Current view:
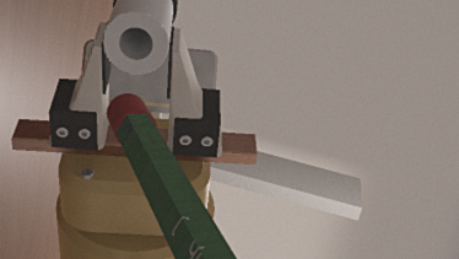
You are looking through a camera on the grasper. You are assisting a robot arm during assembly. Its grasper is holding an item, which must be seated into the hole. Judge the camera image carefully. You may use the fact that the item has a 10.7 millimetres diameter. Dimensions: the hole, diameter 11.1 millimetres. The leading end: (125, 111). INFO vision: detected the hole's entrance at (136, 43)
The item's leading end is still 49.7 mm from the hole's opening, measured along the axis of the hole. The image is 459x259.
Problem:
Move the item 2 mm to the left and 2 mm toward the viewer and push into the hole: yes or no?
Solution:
No. Swing the item's back end 15 degrees to the left and 6 degrees away from the viewer, pivoting on its leading end. Then make that move, and push it straight in.
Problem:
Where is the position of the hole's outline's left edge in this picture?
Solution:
(119, 39)
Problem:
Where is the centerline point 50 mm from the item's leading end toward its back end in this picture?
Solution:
(173, 199)
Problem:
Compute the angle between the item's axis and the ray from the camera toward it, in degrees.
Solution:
24 degrees
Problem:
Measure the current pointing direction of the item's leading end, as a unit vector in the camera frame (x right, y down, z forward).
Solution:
[-0.32, -0.44, 0.84]
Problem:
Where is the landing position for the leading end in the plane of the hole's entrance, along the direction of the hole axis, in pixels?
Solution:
(139, 50)
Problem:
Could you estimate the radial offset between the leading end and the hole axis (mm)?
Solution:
3 mm
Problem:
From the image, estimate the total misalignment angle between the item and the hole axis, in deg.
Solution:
17 degrees
